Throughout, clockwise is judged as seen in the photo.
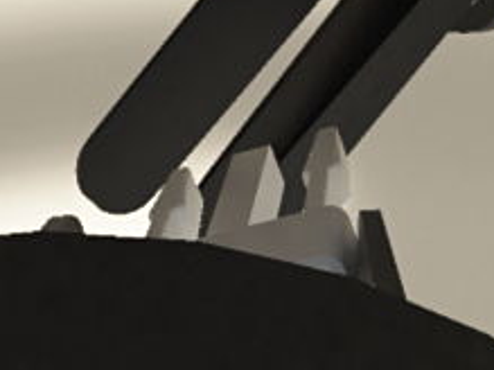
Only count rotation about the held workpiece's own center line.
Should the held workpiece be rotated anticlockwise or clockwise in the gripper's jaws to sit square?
clockwise
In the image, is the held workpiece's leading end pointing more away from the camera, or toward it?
away
